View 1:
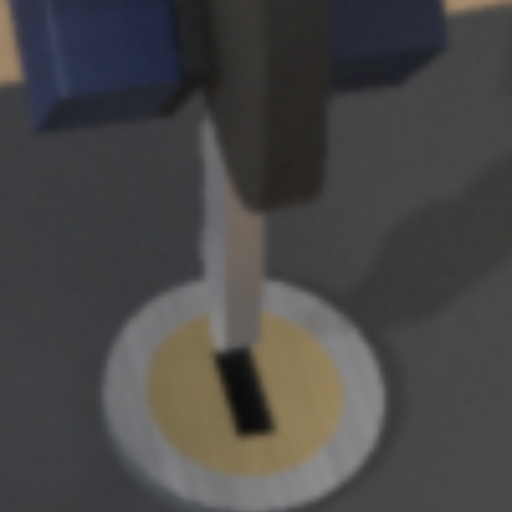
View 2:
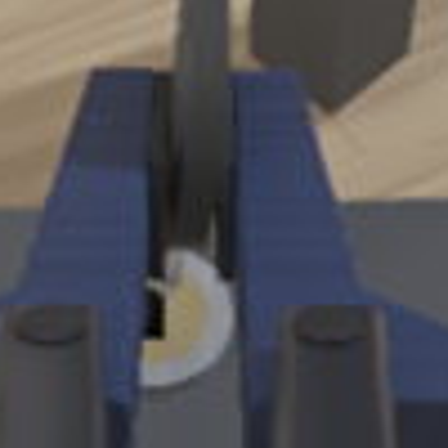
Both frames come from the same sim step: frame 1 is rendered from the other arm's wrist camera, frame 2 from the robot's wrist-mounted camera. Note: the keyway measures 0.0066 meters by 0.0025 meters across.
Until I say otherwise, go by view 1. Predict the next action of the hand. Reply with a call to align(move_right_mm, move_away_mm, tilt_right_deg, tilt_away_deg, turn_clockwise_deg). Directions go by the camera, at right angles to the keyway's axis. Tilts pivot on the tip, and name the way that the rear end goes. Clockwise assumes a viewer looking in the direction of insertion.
align(1.4, 0.1, 6, -2, -2)

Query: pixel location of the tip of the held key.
(231, 335)

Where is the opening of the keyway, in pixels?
(243, 391)

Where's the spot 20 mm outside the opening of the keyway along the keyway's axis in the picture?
(281, 201)

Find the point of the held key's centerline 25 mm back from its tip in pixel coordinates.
(232, 58)

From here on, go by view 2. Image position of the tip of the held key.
(166, 284)

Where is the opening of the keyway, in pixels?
(154, 313)

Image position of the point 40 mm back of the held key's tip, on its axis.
(201, 53)

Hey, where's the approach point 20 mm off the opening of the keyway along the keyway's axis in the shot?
(153, 198)

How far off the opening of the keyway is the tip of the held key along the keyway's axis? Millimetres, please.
6 mm

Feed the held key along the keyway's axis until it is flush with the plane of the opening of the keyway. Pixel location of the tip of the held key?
(166, 316)

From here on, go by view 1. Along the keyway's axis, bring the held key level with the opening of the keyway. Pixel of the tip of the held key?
(221, 388)

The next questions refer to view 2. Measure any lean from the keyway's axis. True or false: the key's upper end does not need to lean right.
true
